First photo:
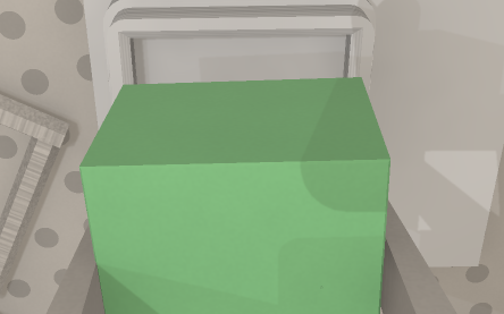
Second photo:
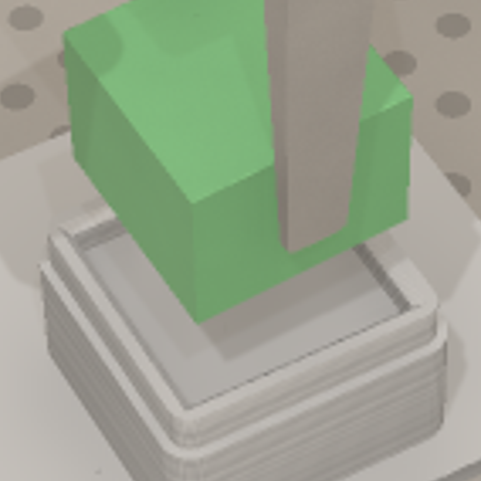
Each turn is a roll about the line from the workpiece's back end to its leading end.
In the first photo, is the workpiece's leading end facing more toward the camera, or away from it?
Away

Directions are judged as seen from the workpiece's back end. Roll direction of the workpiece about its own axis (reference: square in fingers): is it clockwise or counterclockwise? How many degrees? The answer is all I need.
0 deg
